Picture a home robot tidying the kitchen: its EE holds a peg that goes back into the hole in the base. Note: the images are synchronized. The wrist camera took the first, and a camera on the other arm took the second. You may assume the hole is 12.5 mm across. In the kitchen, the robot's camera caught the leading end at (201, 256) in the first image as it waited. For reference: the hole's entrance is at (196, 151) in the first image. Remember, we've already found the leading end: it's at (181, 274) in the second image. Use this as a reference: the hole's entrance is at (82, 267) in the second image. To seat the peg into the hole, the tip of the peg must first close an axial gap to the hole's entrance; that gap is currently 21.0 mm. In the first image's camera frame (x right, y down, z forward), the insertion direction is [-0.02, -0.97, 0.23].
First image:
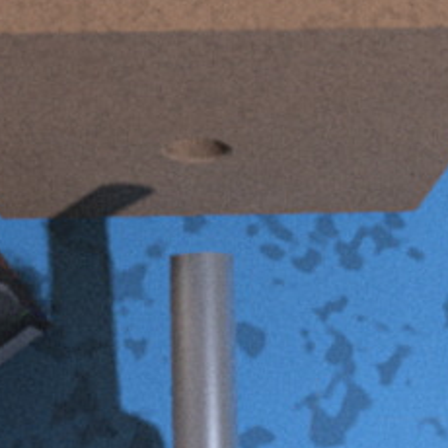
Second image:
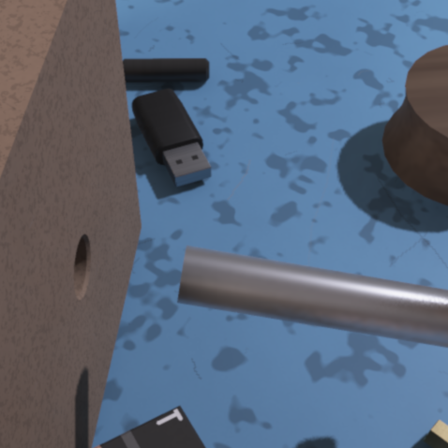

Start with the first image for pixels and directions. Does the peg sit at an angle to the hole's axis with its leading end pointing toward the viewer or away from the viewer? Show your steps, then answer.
If it were straight, the peg would be seen about 77° from end-on
It's seen about 84° from end-on
Its back end leans 84 - 77 = 7° away from the viewer, so its leading end points toward the viewer
So: toward
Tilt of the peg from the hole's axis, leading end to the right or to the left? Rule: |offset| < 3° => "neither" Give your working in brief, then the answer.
Leading end at (201, 256)
30 mm back along its center line: (204, 417)
If it were straight, that would be at (202, 417)
The difference has a component of 2.1 px to the right
At about 5.48 px/mm, that's 2.1 / 5.48 = 0.4 mm
Its back end leans asin(0.4 / 30) = 1° that way, so its leading end points to the left
So: neither
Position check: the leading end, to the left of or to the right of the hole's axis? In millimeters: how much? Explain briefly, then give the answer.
Leading end at (201, 256), hole at (196, 151)
Gap along the axis ≈ 21.0 mm
Pushed straight in, it lands at (200, 151)
Its miss has a component of 3.7 px to the right
Scale that way ≈ 5.14 px/mm
Offset = 3.7 / 5.14 = 0.7 mm
So: right, 0.7 mm
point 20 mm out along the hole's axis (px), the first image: (197, 251)
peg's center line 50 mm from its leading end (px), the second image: (413, 313)
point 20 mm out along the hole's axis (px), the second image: (176, 276)
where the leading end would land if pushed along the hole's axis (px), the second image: (83, 264)
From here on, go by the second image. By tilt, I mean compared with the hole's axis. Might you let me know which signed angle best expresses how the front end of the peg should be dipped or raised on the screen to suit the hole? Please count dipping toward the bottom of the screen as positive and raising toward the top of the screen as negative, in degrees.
+4°
